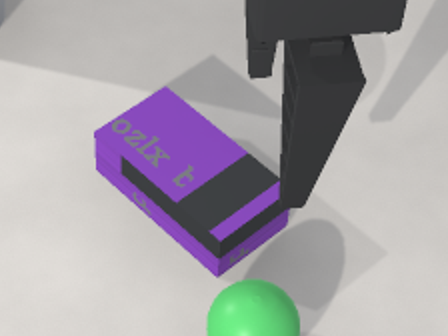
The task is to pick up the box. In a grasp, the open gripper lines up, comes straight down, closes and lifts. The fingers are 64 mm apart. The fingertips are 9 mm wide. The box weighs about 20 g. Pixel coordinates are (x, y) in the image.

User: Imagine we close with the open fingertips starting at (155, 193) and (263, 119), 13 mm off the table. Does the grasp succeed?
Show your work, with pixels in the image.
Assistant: Way in: a finger hits the box at (161, 182).
Answer: No.
